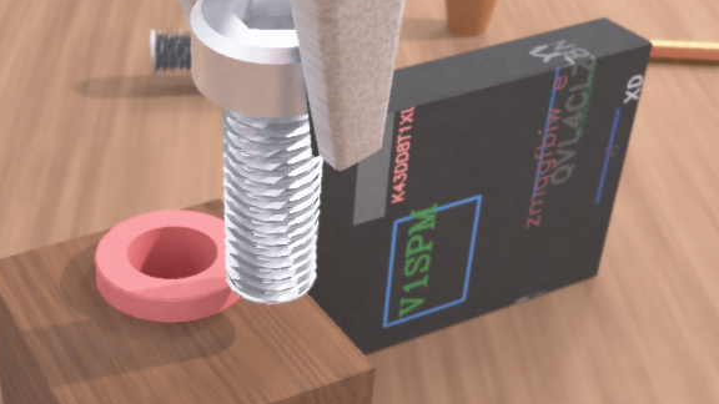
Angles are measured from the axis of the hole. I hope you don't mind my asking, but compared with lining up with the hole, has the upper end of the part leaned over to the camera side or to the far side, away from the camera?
Camera side
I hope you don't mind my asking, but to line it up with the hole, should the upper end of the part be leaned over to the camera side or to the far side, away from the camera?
Far side
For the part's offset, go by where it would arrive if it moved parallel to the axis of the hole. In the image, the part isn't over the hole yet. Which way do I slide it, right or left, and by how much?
Left, 17.5 mm
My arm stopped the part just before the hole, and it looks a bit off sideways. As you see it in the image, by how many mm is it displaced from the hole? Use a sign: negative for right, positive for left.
-17.5 mm
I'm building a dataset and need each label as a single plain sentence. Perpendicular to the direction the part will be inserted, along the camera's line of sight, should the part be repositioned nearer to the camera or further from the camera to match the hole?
It should be repositioned further from the camera.
